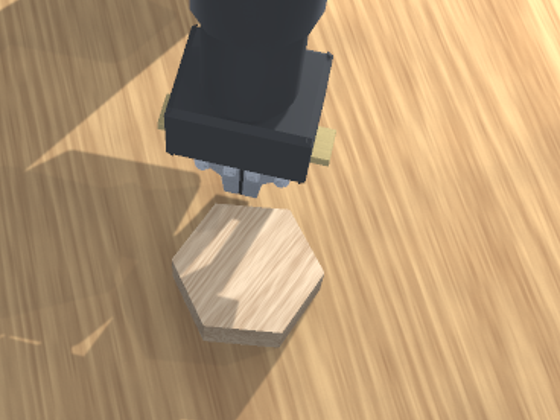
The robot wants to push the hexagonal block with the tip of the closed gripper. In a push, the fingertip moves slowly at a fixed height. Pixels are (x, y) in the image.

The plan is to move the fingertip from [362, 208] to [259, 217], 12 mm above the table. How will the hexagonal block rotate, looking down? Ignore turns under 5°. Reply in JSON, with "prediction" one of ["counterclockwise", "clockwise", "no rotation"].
{"prediction": "counterclockwise"}
